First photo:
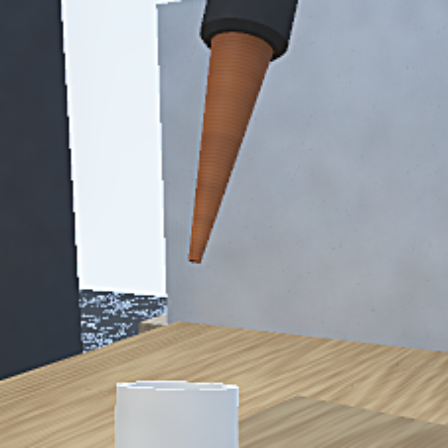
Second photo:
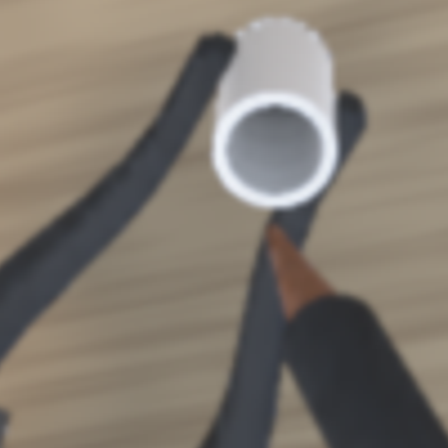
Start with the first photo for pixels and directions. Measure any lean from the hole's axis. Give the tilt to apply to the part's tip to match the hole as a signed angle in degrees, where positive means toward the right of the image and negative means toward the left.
+11.4°
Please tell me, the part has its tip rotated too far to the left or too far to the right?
Too far to the left.
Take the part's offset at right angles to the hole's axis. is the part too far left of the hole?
no
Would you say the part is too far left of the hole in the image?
No
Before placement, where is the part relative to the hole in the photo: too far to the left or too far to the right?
It's too far to the right.
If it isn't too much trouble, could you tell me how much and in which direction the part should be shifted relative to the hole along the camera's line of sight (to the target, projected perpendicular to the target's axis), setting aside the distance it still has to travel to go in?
3.9 mm away from the camera
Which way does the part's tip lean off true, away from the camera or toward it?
Toward
